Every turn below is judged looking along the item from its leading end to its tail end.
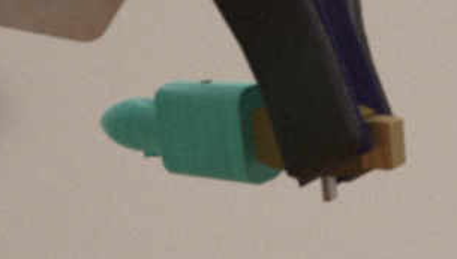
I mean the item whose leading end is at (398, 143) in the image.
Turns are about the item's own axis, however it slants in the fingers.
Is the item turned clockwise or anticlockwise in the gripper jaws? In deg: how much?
Anticlockwise, 17°
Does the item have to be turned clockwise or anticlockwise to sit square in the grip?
Clockwise
